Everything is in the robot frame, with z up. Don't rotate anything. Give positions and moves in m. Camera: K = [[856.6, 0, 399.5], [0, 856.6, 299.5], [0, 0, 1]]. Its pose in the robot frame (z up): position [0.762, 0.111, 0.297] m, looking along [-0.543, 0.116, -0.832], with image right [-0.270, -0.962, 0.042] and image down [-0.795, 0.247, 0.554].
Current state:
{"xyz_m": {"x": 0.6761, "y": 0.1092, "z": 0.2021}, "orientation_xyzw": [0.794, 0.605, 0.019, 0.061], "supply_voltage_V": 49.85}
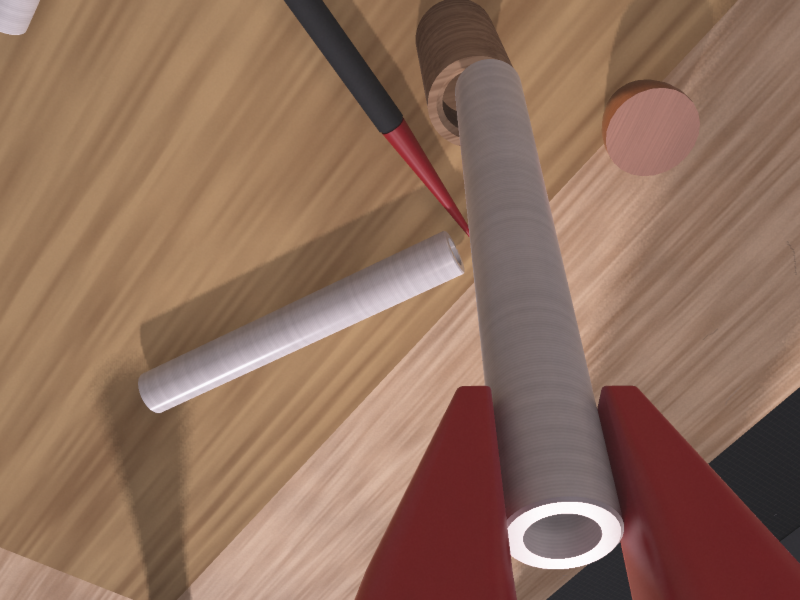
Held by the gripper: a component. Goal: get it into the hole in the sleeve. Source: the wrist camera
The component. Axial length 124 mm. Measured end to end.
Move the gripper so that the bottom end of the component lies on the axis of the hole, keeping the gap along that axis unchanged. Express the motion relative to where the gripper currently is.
{"x": -0.0043, "y": 0.0035, "z": 0.0000}

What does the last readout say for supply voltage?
49.85 V
